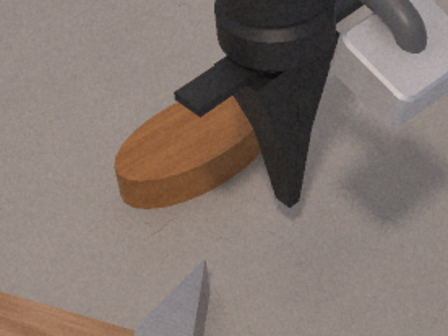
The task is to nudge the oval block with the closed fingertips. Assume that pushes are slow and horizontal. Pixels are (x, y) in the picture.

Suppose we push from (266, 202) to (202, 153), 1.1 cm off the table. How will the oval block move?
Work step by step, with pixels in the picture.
In the picture, it goes mostly left.
The center of mass is at (195, 144).
The push's line passes through the center of mass.
Pushing left, through the center of mass, slides it with almost no turn.
Answer: It slides along with almost no turn.
